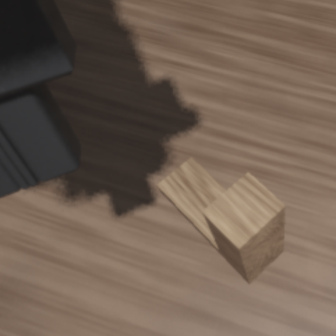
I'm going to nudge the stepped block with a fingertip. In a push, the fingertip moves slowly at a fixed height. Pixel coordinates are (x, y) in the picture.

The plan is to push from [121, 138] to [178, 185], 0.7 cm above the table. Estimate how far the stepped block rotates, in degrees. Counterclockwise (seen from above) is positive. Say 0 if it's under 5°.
0
